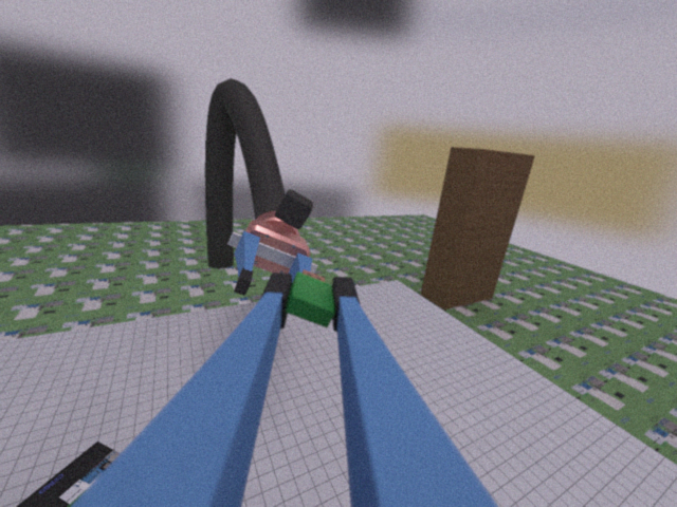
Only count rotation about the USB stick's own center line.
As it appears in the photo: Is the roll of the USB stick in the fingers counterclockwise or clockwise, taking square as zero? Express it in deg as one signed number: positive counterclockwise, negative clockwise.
-19
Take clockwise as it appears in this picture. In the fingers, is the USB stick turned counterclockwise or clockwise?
clockwise
